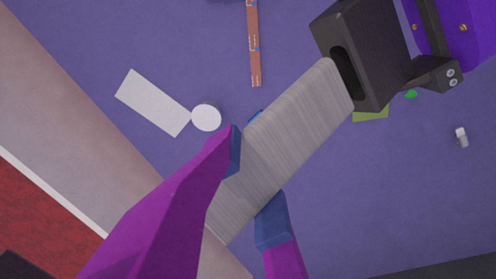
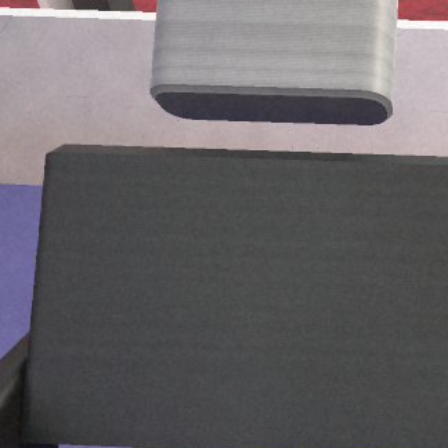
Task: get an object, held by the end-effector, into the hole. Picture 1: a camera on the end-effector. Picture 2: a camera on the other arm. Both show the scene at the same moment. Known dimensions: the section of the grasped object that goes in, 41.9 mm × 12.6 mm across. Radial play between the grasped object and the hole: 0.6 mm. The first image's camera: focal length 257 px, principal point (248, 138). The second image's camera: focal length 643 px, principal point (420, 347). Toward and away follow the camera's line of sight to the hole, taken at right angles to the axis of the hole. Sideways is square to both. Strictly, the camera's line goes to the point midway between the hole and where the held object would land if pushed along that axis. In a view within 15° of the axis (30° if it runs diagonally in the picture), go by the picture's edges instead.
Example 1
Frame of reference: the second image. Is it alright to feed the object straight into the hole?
Yes. It's lined up and straight, so push it straight in.
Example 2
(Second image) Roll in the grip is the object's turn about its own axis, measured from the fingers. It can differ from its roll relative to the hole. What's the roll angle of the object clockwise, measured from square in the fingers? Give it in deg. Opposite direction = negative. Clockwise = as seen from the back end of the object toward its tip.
0
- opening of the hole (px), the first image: (347, 74)
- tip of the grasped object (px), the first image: (337, 84)
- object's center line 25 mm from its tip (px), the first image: (313, 108)
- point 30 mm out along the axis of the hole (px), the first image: (319, 102)
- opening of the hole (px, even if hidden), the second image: (269, 170)
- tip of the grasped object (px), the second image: (273, 109)
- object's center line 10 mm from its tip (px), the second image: (276, 54)
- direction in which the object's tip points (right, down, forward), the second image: [-0.04, 1.00, -0.08]
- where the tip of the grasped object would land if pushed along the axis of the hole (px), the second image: (269, 170)
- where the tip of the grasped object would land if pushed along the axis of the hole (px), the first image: (347, 74)
